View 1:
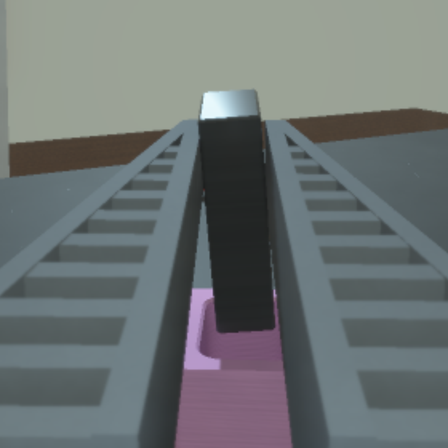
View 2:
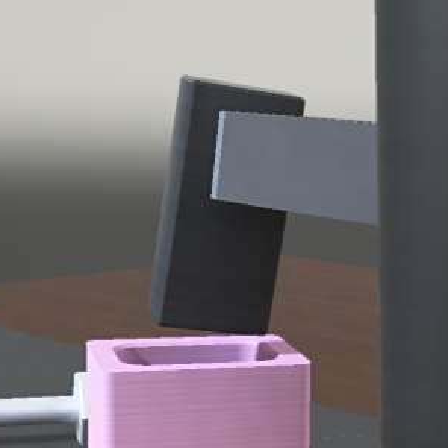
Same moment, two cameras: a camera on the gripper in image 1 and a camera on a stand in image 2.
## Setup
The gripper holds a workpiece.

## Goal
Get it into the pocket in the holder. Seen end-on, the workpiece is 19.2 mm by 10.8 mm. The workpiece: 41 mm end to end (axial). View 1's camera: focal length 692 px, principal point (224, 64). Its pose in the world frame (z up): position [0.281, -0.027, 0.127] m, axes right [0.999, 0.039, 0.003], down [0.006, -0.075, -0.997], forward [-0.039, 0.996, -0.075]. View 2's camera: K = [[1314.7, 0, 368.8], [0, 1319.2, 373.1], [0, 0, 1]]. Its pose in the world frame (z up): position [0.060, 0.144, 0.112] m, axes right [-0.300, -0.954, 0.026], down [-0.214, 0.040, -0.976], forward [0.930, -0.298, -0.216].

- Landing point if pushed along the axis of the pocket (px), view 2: (206, 352)

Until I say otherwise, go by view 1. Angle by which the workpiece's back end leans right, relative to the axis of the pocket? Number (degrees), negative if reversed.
-4
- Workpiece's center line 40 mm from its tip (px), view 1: (229, 105)
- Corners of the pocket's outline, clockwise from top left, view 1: (206, 296), (290, 298), (298, 359), (197, 357)
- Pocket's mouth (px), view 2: (195, 352)
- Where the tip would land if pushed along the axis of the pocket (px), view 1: (245, 329)
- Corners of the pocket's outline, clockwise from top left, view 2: (112, 344), (258, 339), (282, 359), (125, 365)
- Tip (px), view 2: (206, 324)
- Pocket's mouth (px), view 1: (248, 324)

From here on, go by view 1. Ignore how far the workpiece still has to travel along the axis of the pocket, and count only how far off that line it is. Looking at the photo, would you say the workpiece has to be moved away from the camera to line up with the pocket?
Yes

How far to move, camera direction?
1.8 mm away from the camera.
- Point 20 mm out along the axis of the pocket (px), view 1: (248, 225)
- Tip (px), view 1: (245, 304)
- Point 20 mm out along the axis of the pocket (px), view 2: (195, 236)
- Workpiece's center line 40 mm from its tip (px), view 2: (242, 89)

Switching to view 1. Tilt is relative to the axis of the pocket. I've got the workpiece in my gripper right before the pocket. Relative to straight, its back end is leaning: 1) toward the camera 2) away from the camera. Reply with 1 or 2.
1

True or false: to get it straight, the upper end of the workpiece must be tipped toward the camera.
False

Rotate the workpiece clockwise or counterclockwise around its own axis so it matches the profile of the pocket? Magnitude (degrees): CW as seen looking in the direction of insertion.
Clockwise, 1°

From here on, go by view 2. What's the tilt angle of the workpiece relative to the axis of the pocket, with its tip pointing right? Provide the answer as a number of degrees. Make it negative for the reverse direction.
-8

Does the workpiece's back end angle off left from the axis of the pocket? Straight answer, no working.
No
